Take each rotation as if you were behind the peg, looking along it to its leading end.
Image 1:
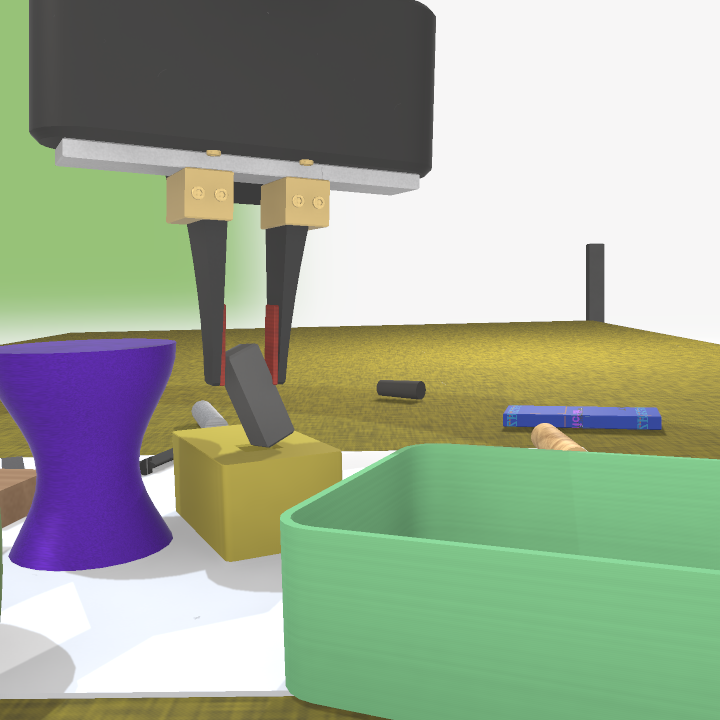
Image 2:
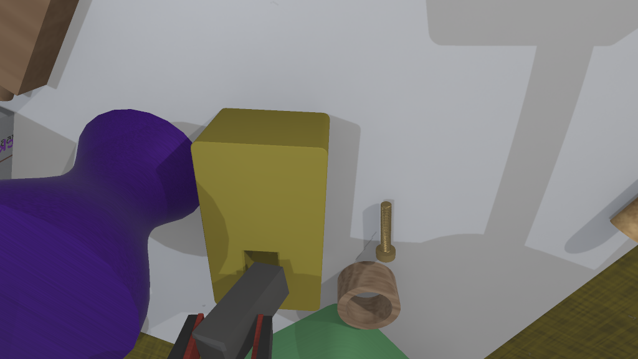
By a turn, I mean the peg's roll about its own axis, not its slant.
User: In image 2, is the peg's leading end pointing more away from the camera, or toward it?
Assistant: away
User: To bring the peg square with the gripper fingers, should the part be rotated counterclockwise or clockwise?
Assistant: clockwise
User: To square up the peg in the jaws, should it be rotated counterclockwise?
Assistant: no
